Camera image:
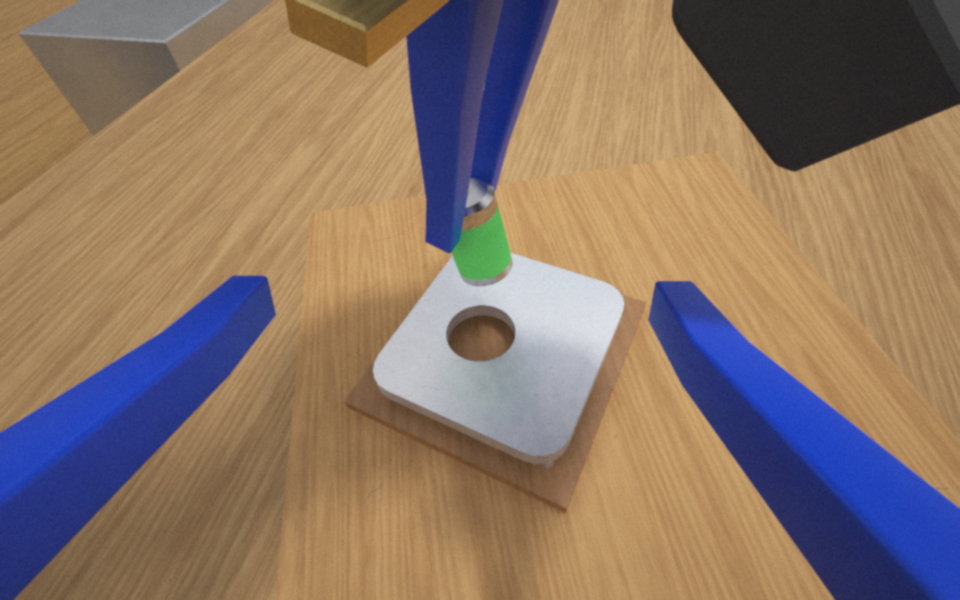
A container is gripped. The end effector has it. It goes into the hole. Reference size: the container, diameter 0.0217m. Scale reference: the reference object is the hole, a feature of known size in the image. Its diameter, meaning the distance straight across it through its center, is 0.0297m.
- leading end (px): [487, 270]
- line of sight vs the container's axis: 48 degrees
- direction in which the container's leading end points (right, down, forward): [0.24, 0.67, 0.70]
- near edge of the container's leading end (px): [488, 285]
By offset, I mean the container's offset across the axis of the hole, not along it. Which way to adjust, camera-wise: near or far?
Near.
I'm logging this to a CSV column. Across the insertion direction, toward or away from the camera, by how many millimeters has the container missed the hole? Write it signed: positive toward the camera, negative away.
-11.3
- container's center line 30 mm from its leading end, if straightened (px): [482, 212]
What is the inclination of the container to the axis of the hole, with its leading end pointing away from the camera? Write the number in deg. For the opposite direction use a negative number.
-4
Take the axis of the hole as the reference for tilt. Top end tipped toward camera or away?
away
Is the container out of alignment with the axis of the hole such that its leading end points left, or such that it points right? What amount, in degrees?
right, 10 degrees
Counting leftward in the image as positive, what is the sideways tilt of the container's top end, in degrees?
10°
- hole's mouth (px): [480, 332]
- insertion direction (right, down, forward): [0.06, 0.64, 0.76]
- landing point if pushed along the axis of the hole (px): [490, 310]
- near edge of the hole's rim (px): [482, 361]
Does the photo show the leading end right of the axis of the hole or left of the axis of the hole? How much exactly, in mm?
right, 4.8 mm
